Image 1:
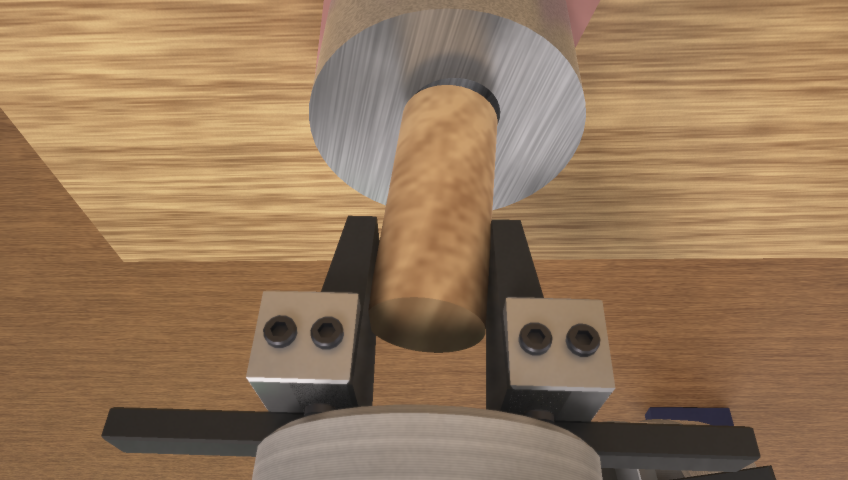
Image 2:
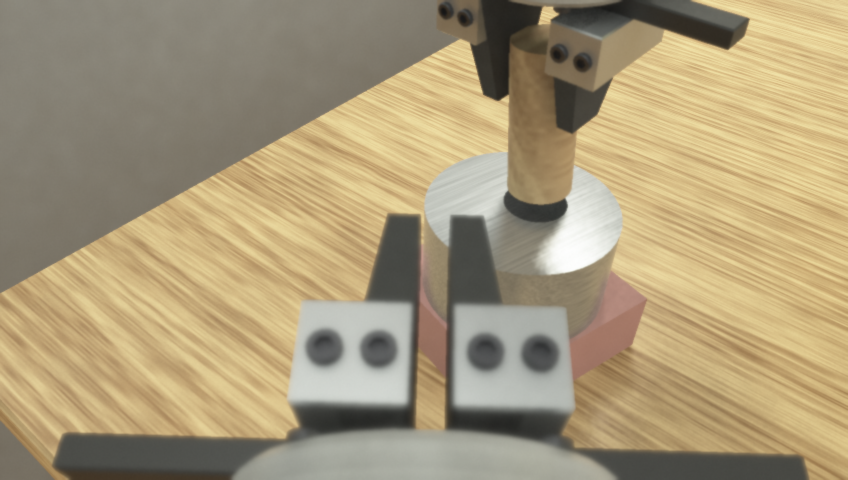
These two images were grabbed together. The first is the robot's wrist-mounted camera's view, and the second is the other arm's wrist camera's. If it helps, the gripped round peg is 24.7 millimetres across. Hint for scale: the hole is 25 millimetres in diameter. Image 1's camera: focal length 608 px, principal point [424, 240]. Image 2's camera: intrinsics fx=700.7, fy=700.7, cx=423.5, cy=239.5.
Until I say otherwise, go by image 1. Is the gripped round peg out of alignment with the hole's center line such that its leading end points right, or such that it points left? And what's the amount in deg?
Right, 4.6°
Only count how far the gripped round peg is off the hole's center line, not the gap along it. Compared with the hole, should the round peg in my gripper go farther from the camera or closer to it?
It should go farther from the camera.
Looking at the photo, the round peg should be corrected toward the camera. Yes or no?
No
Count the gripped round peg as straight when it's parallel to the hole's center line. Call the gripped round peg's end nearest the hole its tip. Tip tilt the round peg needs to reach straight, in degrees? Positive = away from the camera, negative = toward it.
+1.6°
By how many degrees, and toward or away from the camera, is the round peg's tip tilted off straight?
1.6 degrees, toward the camera.
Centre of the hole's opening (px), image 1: [453, 115]
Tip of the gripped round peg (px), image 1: [449, 122]
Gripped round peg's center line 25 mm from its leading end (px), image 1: [440, 197]
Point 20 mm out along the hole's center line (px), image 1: [453, 170]
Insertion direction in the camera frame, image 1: [0.03, -0.81, 0.59]
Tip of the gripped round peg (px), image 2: [539, 185]
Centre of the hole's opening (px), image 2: [535, 202]
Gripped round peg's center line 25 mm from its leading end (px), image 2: [542, 128]
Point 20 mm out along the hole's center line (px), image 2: [542, 159]
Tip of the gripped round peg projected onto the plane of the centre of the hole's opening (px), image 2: [537, 197]
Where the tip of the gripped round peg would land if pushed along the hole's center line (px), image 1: [449, 106]
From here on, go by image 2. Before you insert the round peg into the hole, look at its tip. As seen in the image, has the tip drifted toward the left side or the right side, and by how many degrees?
The right side, 4.8 degrees
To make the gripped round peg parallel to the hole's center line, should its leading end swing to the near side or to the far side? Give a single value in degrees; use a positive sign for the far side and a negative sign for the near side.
+0.7
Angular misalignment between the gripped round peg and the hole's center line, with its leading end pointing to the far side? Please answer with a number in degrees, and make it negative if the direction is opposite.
-0.7
